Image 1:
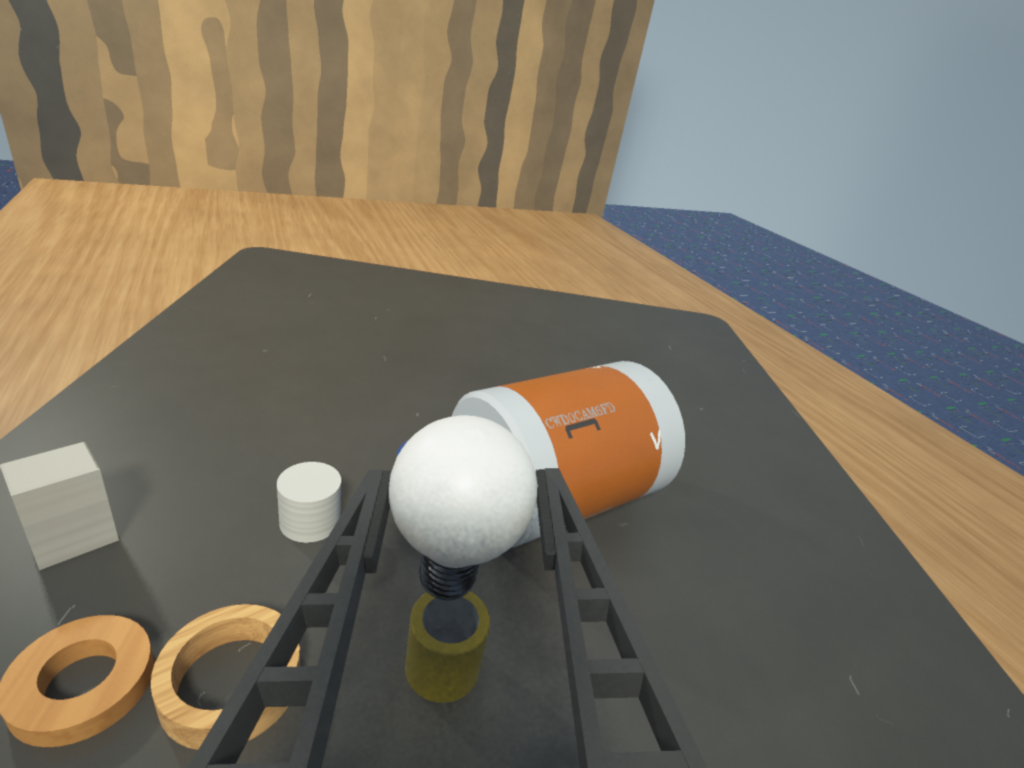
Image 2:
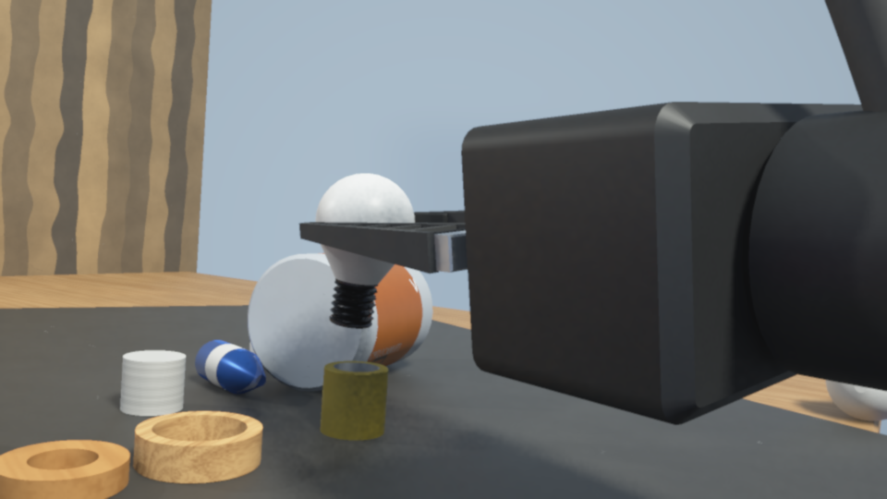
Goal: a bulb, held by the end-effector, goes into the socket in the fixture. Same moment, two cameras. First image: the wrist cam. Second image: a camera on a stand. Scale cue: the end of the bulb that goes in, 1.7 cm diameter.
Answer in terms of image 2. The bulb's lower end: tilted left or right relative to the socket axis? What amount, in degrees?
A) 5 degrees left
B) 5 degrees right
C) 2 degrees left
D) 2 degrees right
A
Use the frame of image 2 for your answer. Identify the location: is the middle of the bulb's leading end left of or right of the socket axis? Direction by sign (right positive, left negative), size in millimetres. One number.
-3
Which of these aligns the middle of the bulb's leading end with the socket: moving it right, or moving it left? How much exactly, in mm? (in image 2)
3 mm right
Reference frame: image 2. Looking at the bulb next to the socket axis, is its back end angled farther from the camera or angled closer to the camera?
closer
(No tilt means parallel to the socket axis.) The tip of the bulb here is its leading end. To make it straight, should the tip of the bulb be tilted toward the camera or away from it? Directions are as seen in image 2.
The tip should be tilted 6° toward the camera.
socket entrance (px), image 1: (450, 617)
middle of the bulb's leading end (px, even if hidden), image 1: (447, 575)
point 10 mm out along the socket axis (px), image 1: (454, 596)
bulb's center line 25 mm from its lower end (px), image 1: (457, 522)
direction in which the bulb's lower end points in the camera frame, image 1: [-0.18, 0.76, 0.62]
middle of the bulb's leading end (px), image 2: (350, 323)
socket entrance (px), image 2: (356, 367)
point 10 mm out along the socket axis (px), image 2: (358, 341)
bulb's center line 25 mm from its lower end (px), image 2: (360, 258)
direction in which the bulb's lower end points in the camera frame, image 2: [-0.16, 0.98, 0.14]
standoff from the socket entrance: 17 mm
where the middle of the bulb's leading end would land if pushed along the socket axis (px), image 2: (347, 366)
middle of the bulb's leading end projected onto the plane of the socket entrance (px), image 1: (441, 612)
